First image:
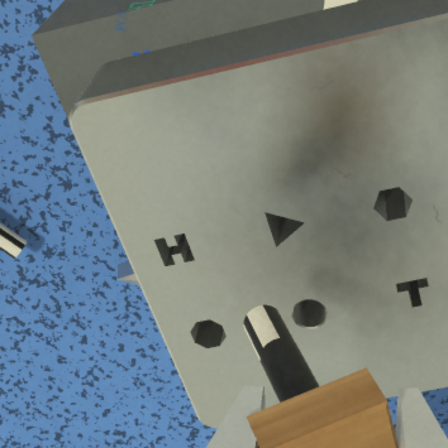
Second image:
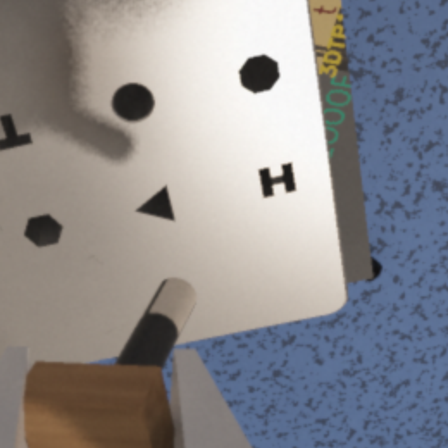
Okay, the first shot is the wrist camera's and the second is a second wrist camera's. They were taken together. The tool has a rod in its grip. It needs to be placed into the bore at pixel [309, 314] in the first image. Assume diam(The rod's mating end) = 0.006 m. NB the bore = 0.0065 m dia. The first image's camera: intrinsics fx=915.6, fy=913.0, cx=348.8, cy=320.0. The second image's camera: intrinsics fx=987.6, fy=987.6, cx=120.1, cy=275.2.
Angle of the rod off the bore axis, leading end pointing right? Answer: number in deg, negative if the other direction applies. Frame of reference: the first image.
-20
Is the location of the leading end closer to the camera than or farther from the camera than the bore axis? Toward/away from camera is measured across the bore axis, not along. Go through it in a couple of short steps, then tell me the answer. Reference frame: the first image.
The first image: leading end at (262, 321), bore at (309, 314)
The second image: leading end at (177, 294), bore at (133, 103)
Let g be the gap along the axis, d the offset away from the first image's camera, and s the offset to the right in the first image
s ≈ -8.1 mm
In the first image it looks 1.6 mm out along the axis: 0.56 g + 0.83 d + 0.03 s = 1.6
In the second image it looks 28.3 mm out along the axis: 0.41 g - 0.9 d - 0.18 s = 28.3
Solving: g = 28.4 mm, d = -16.9 mm
=> Closer
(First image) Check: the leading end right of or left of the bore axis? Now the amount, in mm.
8.1 mm left
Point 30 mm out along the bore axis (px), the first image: (302, 415)
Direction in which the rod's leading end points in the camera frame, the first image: [-0.35, -0.53, 0.77]
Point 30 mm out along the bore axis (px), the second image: (139, 193)
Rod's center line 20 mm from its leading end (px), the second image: (133, 376)
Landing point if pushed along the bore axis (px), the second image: (166, 199)
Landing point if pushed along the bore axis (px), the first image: (275, 233)
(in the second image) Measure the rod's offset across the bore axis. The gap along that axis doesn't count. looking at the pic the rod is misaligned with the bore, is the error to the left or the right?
to the right
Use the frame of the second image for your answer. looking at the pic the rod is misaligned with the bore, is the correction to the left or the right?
to the left
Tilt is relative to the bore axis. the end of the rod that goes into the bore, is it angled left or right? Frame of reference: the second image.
right
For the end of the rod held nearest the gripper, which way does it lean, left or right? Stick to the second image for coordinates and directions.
left
